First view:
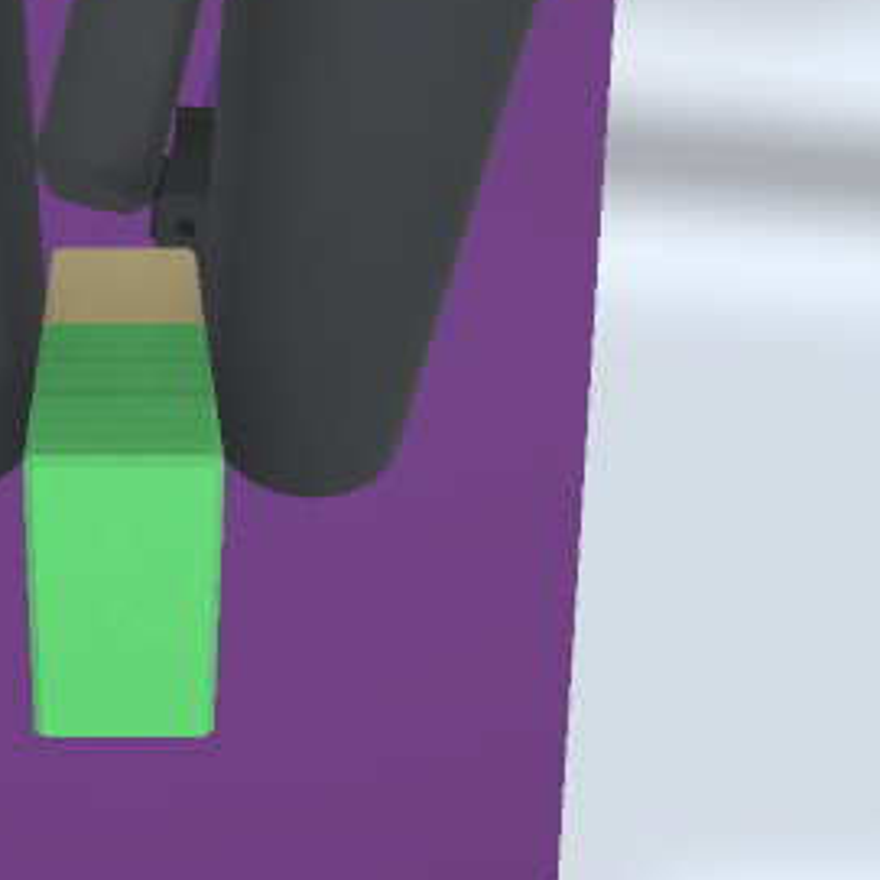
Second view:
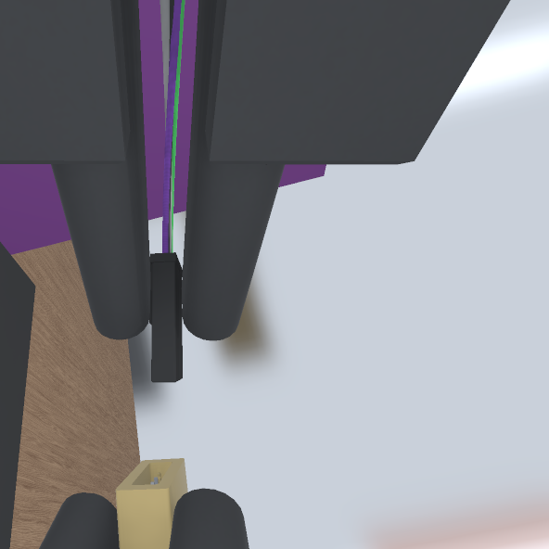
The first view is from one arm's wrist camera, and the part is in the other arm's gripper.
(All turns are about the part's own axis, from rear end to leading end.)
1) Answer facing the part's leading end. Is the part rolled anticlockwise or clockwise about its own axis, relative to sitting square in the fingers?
Anticlockwise
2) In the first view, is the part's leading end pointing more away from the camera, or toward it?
Toward
